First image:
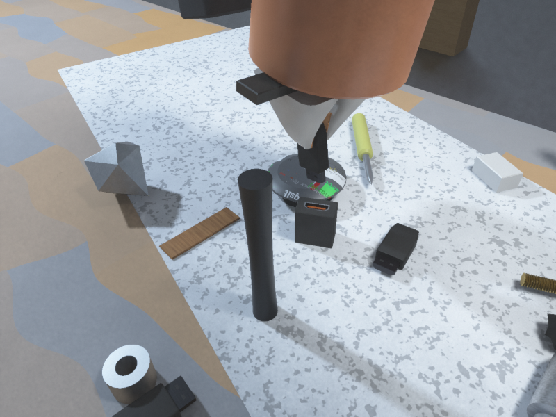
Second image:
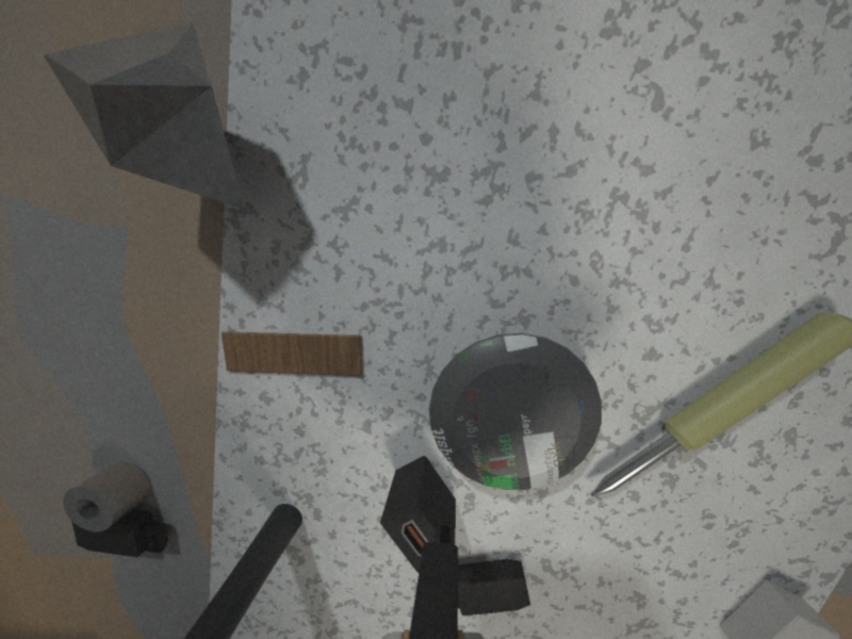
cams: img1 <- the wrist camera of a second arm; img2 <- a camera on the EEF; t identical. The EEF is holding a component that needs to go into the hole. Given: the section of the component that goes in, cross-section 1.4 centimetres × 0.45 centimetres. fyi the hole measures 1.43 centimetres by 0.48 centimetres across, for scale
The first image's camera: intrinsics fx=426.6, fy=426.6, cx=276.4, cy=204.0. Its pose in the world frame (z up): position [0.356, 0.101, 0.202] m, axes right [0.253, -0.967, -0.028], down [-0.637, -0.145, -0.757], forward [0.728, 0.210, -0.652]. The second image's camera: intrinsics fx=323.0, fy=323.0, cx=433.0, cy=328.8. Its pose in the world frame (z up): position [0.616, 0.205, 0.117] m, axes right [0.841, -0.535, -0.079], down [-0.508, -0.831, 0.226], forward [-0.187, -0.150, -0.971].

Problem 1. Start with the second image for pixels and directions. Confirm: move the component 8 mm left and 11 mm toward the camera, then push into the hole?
No. That move goes the wrong way. Swing the component's rear end 8° away from the camera, pivoting on its tip. Roll it 33° counterclockwise, as seen from its rear end. Shift the component 8 mm left and 11 mm away from the camera. Then slide it straight in.
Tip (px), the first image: [315, 179]
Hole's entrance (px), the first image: [316, 206]
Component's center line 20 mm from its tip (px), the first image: [312, 151]
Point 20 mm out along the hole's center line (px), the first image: [317, 181]
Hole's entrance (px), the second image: [417, 540]
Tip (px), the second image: [442, 547]
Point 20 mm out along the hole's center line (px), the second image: [408, 602]
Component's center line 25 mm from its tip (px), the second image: [435, 633]
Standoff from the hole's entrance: 11 mm
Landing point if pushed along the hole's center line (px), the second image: [443, 517]
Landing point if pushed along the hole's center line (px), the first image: [314, 193]
